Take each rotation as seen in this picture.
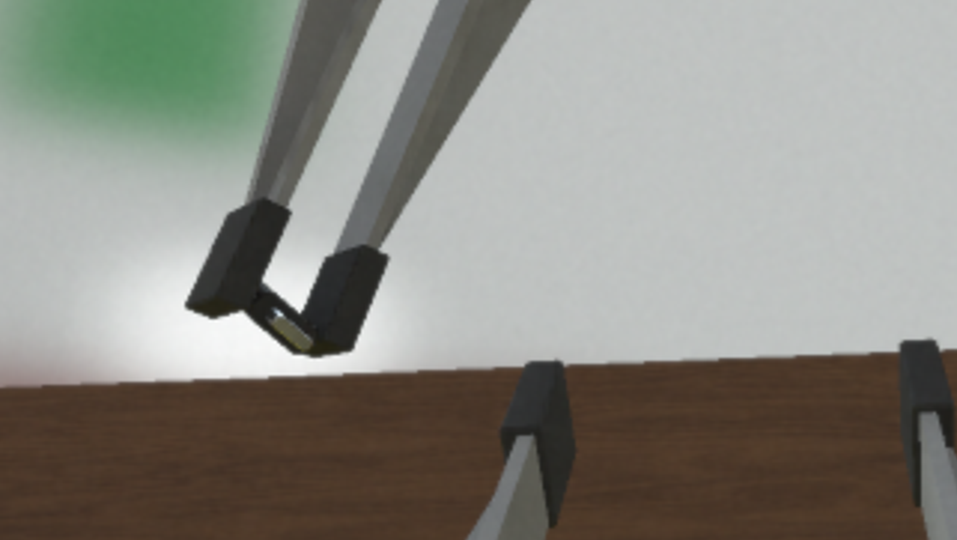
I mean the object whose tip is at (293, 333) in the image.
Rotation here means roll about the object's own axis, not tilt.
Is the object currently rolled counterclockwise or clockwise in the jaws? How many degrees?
clockwise, 17 degrees
